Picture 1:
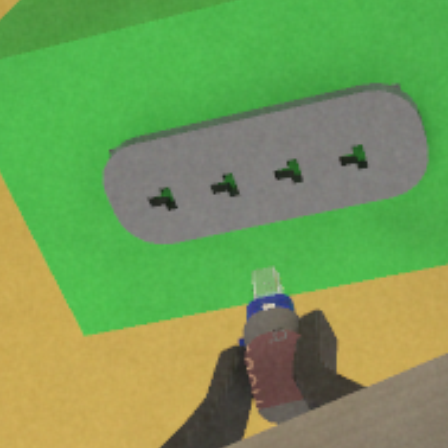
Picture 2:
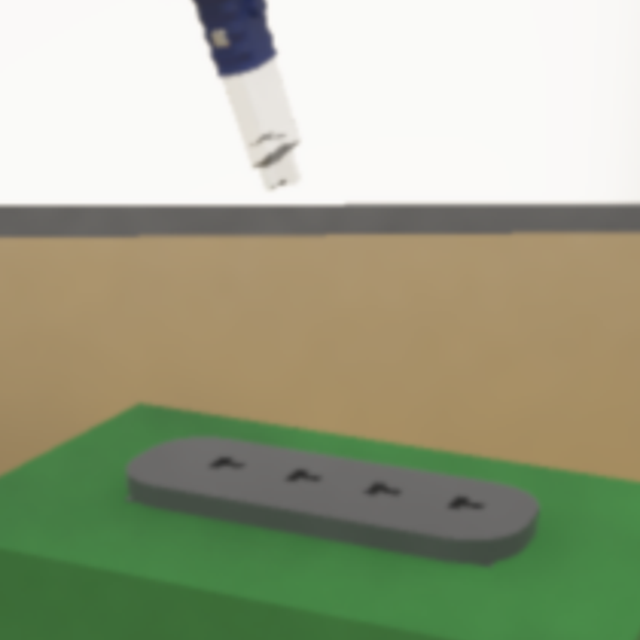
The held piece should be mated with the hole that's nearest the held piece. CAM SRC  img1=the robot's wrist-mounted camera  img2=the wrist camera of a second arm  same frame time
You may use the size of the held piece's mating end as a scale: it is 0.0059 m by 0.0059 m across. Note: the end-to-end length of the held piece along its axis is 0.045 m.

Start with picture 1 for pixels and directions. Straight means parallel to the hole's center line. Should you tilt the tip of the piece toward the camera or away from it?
toward
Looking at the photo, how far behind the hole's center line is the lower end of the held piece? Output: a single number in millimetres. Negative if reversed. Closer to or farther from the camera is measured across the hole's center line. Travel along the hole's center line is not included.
-3
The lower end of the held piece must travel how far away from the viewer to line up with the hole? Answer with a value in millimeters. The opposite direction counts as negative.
+3
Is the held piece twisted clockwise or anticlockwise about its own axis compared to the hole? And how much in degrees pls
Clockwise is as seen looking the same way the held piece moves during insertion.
Can't tell exactly from this view: somewhere between 17° clockwise and 11° anticlockwise. A closer look or another angle would help.
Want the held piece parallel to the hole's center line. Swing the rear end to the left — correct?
Yes
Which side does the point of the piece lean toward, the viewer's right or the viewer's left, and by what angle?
The viewer's left, 6°
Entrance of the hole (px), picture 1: (287, 172)
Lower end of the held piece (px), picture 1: (267, 287)
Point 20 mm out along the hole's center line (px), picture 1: (280, 212)
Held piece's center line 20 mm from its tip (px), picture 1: (273, 322)
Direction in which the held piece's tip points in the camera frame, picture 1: [-0.14, -0.30, 0.94]
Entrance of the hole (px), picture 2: (305, 476)
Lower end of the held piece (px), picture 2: (286, 184)
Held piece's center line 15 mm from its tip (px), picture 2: (258, 98)
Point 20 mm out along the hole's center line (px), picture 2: (304, 378)
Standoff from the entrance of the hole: 56 mm
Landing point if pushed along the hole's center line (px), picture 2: (292, 480)
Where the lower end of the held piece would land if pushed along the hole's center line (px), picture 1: (289, 161)
